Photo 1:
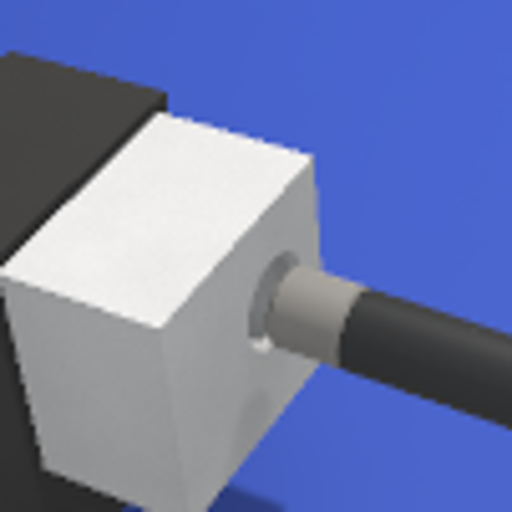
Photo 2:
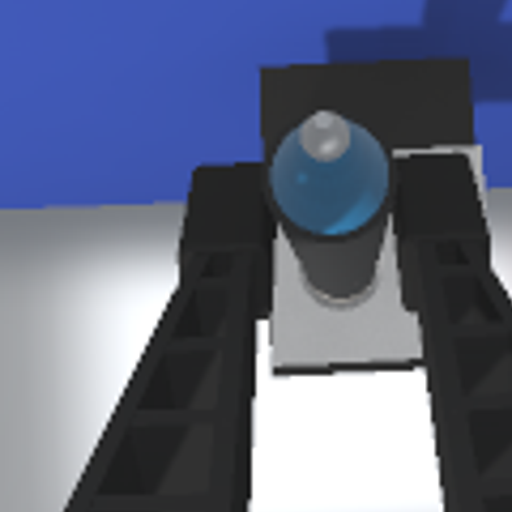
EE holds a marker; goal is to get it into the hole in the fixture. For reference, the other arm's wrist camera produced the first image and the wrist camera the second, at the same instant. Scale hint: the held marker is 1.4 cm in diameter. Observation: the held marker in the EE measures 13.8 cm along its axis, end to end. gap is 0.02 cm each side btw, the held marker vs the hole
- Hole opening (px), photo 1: [275, 301]
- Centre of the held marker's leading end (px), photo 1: [284, 305]
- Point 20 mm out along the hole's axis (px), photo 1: [382, 337]
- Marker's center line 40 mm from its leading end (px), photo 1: [505, 380]
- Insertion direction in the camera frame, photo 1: [-0.87, -0.34, 0.35]
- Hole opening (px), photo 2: [340, 269]
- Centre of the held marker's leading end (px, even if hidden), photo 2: [341, 268]
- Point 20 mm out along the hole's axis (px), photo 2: [339, 260]
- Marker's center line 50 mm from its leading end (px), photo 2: [338, 242]
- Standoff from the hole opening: 2 mm
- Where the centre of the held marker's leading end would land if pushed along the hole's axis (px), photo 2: [341, 269]
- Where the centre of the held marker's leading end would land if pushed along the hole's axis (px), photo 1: [274, 301]
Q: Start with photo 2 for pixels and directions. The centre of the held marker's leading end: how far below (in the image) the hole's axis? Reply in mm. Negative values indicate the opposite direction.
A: 0
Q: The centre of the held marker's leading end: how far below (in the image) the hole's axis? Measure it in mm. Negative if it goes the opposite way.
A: 0
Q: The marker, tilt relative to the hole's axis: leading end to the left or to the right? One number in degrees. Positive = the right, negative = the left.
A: 0
